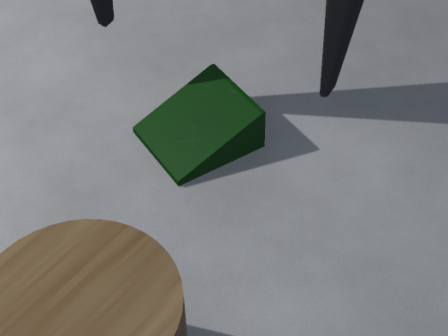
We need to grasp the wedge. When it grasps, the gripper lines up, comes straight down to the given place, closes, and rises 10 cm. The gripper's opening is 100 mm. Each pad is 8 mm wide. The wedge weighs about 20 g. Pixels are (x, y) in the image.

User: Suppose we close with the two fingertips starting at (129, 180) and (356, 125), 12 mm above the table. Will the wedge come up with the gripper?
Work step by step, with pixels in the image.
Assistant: Way in: clear.
Between the pads: nothing. They close 3 mm to the side of it.
Answer: No.
